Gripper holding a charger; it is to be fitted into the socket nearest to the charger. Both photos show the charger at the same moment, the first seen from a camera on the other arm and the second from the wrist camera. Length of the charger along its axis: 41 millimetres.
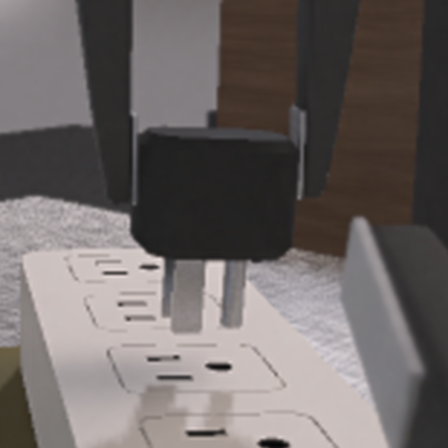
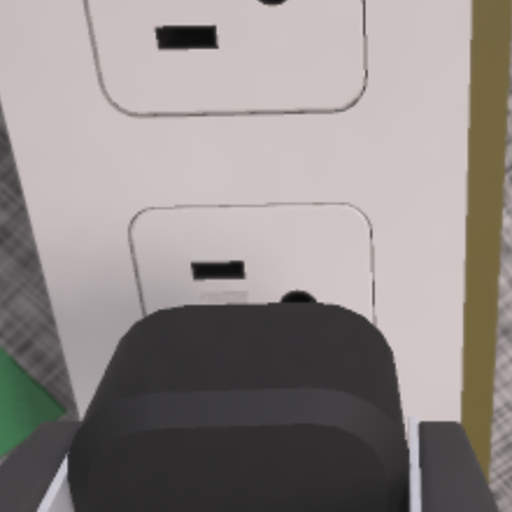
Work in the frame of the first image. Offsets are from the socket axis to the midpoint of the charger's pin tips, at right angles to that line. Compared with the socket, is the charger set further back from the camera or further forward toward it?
Further back
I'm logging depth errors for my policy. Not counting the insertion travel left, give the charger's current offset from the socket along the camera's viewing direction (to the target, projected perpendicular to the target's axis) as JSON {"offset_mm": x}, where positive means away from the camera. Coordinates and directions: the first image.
{"offset_mm": 0.6}
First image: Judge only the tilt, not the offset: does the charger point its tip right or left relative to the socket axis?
left
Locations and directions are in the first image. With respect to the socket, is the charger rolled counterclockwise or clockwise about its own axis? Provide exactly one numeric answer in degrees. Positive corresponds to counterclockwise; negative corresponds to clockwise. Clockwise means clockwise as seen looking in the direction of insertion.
-1
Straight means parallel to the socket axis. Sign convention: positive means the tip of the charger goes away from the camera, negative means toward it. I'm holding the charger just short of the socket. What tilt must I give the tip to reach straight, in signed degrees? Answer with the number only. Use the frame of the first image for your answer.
2
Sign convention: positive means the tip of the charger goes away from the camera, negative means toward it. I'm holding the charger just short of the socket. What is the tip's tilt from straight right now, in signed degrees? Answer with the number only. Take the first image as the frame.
-2
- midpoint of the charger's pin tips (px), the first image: [203, 325]
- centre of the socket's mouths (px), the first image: [192, 367]
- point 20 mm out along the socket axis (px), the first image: [195, 277]
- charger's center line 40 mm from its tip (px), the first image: [216, 139]
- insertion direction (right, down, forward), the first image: [-0.01, 0.98, 0.21]
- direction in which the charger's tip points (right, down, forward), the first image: [-0.05, 0.98, 0.17]
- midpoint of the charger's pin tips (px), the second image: [267, 337]
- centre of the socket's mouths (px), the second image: [258, 310]
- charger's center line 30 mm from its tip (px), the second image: [251, 455]
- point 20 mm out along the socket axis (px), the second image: [241, 378]
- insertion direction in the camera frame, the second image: [-0.02, -0.54, 0.84]
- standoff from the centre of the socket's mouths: 9.2 mm
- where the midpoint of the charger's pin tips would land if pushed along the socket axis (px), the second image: [273, 308]
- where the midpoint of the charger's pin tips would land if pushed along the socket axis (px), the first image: [202, 366]
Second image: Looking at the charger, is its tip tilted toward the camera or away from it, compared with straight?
away
